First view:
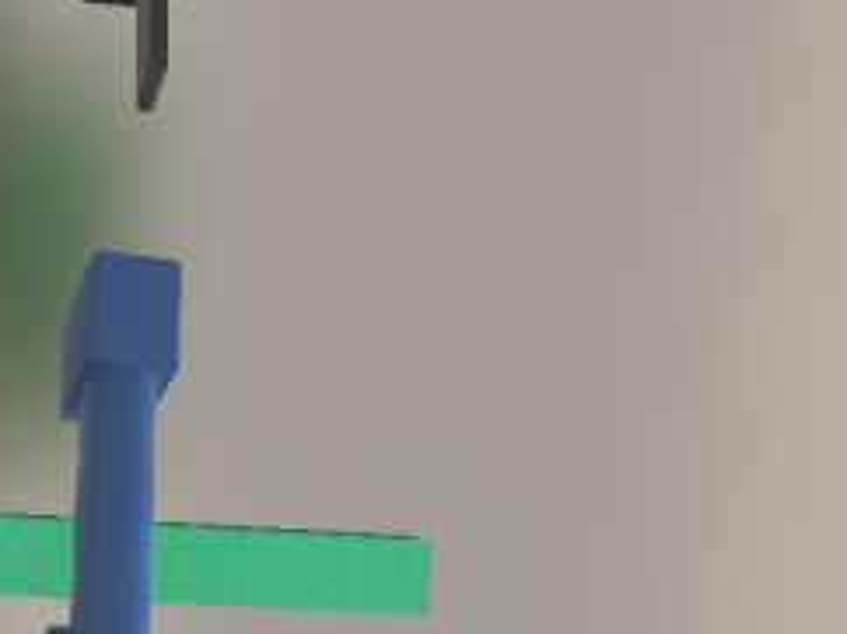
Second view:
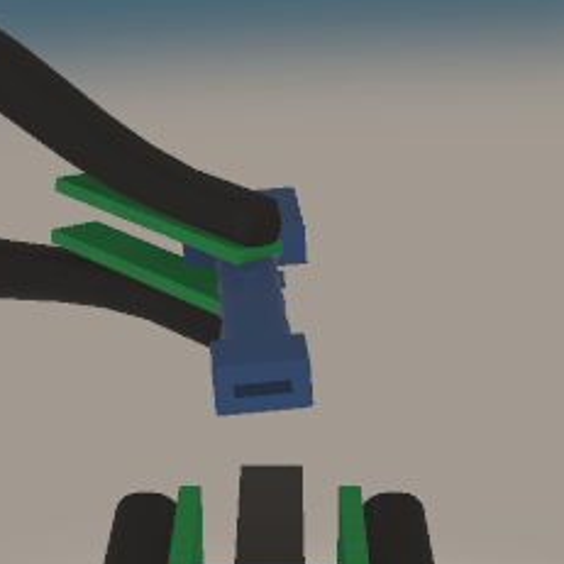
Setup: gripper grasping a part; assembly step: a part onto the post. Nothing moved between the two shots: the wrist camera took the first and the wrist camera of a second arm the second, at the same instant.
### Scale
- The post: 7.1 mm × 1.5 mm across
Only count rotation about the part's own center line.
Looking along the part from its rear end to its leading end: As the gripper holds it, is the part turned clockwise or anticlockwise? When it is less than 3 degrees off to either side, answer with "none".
clockwise

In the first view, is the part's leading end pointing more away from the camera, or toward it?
away

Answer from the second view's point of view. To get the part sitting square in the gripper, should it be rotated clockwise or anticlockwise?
clockwise

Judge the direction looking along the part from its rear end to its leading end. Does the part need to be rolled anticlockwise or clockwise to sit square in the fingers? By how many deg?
13 degrees anticlockwise
